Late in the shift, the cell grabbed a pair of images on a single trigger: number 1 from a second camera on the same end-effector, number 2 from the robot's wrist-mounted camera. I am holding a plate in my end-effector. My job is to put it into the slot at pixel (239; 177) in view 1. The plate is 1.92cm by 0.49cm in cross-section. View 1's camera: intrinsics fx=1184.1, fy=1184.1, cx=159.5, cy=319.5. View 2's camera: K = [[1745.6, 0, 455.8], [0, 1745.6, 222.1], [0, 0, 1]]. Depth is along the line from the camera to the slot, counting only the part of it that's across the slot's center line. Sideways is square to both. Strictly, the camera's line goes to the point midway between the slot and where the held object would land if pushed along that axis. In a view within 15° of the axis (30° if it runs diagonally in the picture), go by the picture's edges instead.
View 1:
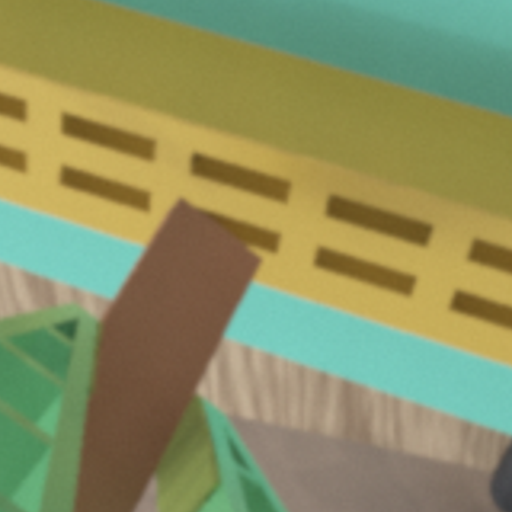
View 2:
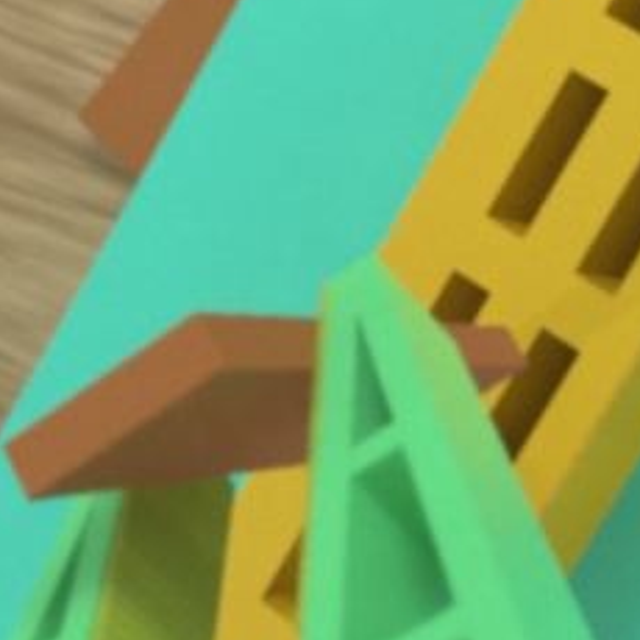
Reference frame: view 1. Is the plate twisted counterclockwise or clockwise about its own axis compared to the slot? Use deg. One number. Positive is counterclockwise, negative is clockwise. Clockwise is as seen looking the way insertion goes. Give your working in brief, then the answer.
Across its leading end, its midline runs from (174, 202) to (256, 265)
Matched to the slot, that would run from (167, 218) to (264, 249)
So it's rolled about 27° clockwise
Final answer: -27
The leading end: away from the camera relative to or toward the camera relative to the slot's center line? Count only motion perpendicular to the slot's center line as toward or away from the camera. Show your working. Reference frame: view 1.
View 1: leading end at (215, 234), slot at (239, 177)
View 2: leading end at (447, 390), slot at (517, 412)
Let g be the gap along the axis, d the offset away from view 1's camera, and s the offset to the right in view 1
s ≈ 1.3 mm
In view 1 it looks 11.2 mm out along the axis: 0.64 g + 0.76 d = 11.2
In view 2 it looks -3.0 mm across the axis (down is positive): -0.81 d + 0.59 s = -3.0
Solving: g = 12.0 mm, d = 4.7 mm
Final answer: Away
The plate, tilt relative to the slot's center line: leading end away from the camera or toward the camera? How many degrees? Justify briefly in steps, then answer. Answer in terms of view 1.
Leading end at (215, 234)
50 mm back along its center line: (108, 423)
If it were straight, that would be at (108, 423)
The difference has a component of 0.0 px toward the camera
At about 3.8 px/mm, that's 0.0 / 3.8 = 0.0 mm
Its back end leans asin(0.0 / 50) = 0° that way
Final answer: 0 deg
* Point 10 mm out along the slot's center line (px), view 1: (222, 208)
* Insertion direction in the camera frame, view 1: [0.37, -0.64, 0.67]
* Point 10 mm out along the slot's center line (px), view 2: (488, 414)
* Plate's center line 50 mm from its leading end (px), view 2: (232, 401)
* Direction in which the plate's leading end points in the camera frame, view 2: [0.36, 0.07, 0.93]
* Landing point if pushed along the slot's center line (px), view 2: (484, 389)
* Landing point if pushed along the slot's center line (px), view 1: (236, 197)
